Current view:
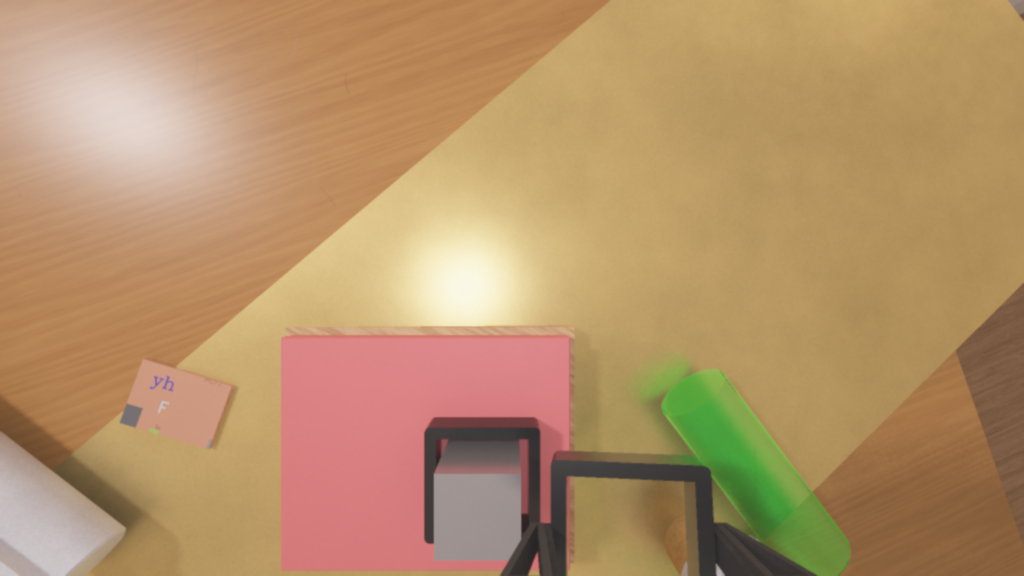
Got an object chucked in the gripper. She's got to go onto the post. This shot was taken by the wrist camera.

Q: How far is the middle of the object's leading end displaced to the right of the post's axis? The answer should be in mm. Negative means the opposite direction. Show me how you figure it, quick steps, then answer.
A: Leading end at (625, 527), post at (477, 517)
Gap along the axis ≈ 8.6 mm
Pushed straight on, it lands at (618, 512)
Its miss has a component of 139.7 px right
Scale that way ≈ 3.58 px/mm
Offset = 139.7 / 3.58 = 39.0 mm
Answer: 39.0
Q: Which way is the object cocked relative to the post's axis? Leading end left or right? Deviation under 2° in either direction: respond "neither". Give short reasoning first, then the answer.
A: Leading end at (625, 527)
10 mm back along its center line: (629, 542)
If it were straight, that would be at (635, 549)
The difference has a component of 4.7 px left
At about 4.16 px/mm, that's 4.7 / 4.16 = 1.1 mm
Its back end leans asin(1.1 / 10) = 6° that way, so its leading end points right
Answer: right
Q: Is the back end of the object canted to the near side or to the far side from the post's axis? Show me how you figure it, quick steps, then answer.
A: Leading end at (625, 527)
10 mm back along its center line: (629, 542)
If it were straight, that would be at (635, 549)
The difference has a component of 7.1 px to the near side
At about 4.16 px/mm, that's 7.1 / 4.16 = 1.7 mm
Its back end leans asin(1.7 / 10) = 10° that way, so its leading end points to the far side
Answer: near side
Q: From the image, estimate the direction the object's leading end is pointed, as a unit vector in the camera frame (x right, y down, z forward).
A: [0.14, 0.15, 0.98]
